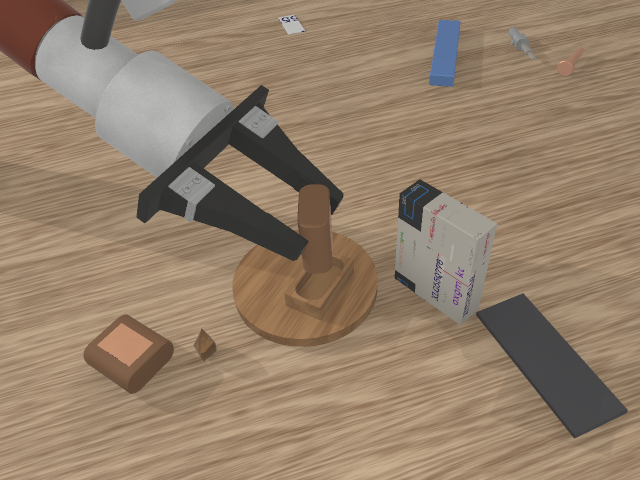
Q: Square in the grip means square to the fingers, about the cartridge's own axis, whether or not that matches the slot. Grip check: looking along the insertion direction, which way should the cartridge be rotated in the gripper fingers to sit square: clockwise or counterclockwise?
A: Clockwise
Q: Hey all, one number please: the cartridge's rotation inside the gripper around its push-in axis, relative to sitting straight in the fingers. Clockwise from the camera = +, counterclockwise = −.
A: -28°
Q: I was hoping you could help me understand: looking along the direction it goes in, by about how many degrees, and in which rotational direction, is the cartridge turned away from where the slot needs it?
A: 28° counterclockwise
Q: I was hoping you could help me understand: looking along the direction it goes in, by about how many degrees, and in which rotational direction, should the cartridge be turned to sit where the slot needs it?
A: 28° clockwise
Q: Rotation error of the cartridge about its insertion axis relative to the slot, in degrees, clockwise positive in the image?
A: -28
